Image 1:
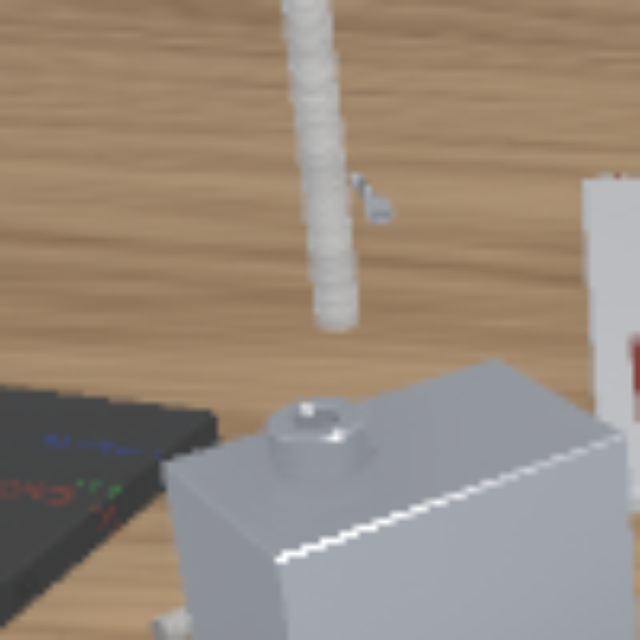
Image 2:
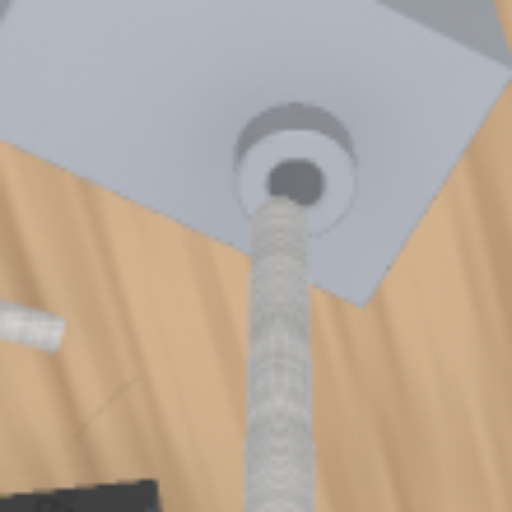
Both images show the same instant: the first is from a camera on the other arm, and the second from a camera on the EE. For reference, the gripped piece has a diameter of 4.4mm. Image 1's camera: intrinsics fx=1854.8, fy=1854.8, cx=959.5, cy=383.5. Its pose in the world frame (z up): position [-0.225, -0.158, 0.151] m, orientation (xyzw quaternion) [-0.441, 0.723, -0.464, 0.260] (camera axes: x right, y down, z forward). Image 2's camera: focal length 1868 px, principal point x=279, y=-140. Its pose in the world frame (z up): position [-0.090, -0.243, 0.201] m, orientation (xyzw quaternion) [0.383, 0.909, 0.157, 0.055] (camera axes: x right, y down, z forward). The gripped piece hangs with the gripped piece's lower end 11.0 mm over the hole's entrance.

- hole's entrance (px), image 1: x=316, y=416
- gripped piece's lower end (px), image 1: x=338, y=321
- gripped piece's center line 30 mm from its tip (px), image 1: x=310, y=42
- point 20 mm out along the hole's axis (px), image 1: x=294, y=243
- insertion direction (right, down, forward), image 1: [-0.03, 0.90, 0.43]
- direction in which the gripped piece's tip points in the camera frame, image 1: [-0.05, 0.91, 0.42]
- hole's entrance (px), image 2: x=296, y=186
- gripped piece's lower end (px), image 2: x=279, y=222
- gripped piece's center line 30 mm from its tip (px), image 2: x=279, y=457
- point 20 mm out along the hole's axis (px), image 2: x=304, y=317
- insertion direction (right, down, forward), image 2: [-0.02, -0.33, 0.94]
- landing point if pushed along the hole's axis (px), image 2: x=276, y=156
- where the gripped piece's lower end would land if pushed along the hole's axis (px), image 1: x=349, y=414

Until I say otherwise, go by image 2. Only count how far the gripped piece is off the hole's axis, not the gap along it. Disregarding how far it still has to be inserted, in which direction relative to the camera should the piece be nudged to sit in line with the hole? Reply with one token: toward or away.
away
